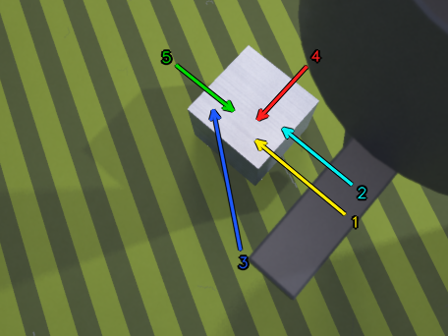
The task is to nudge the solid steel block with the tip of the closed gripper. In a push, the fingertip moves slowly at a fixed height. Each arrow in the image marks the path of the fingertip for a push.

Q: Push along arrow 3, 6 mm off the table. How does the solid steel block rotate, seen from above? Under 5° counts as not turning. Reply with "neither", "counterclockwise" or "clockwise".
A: clockwise
